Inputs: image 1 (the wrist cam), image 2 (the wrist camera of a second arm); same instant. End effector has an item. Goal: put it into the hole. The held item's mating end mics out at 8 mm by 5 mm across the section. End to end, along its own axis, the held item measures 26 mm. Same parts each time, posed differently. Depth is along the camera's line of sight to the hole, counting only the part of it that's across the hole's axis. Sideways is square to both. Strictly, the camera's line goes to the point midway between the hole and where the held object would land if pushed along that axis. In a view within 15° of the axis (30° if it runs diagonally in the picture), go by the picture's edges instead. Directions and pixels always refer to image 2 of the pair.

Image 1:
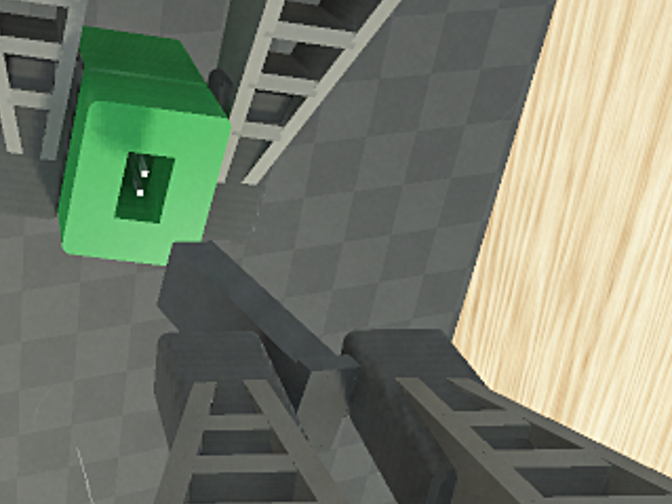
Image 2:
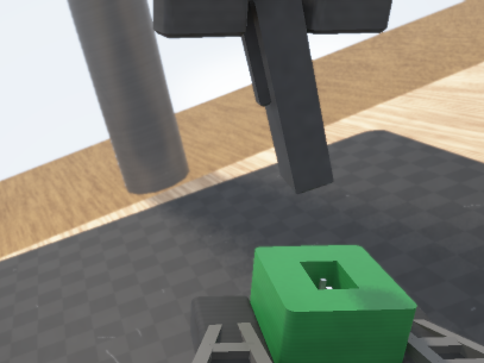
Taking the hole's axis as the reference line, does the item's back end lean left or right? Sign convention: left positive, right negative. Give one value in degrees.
17
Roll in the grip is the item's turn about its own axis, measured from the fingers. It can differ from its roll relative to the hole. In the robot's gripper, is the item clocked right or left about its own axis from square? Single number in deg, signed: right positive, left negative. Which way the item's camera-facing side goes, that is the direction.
-9
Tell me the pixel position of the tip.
(306, 180)
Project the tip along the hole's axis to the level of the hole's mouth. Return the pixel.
(294, 262)

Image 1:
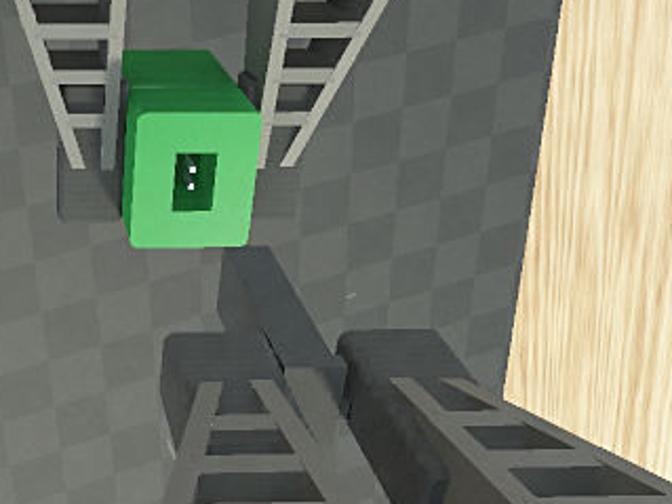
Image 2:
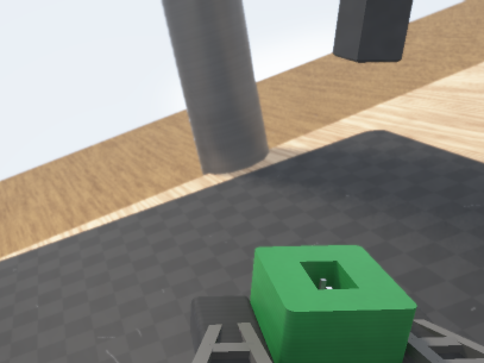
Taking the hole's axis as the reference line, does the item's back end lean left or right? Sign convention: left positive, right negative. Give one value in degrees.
0
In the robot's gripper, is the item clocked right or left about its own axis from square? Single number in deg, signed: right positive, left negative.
0
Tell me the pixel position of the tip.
(364, 59)
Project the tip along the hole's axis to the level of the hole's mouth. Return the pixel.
(327, 274)

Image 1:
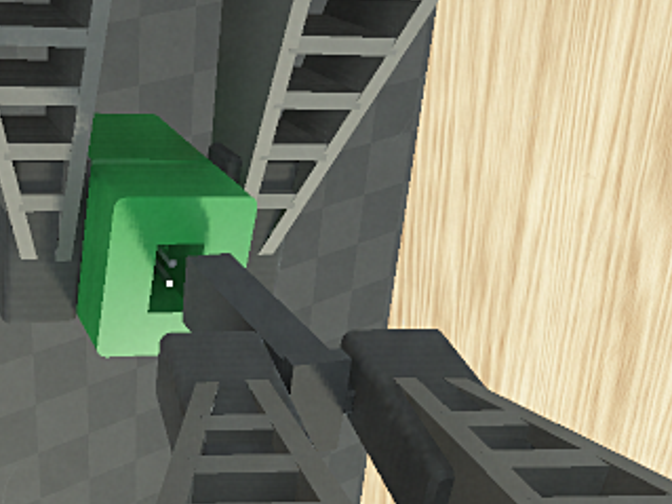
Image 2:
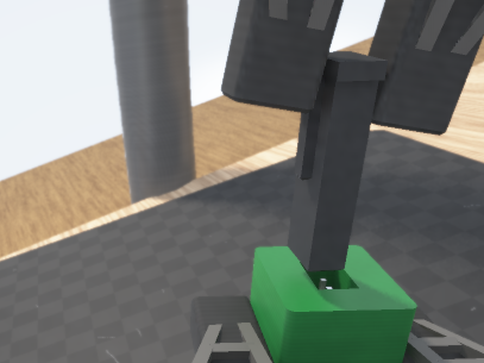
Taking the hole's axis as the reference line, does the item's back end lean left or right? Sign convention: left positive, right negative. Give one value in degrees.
0
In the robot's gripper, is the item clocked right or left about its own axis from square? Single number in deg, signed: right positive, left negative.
0
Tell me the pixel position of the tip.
(314, 258)
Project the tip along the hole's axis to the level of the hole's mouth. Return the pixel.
(311, 275)
